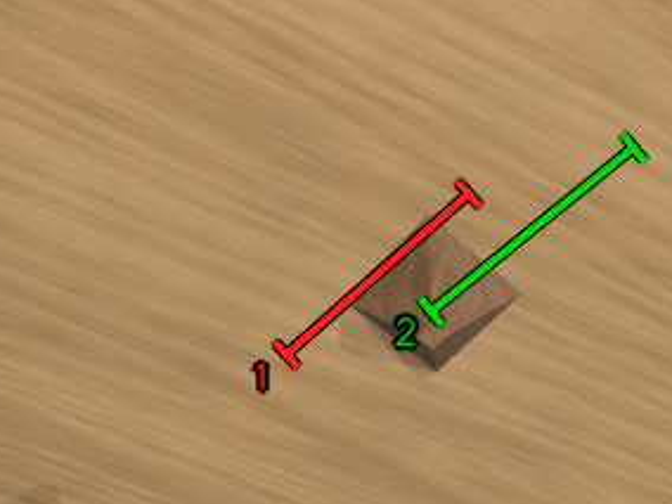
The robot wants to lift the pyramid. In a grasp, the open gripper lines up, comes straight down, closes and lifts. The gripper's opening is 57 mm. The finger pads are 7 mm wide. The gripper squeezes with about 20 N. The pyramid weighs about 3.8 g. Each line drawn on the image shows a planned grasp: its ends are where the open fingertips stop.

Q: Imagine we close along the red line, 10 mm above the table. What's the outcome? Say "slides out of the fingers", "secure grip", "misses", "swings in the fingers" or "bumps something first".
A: misses
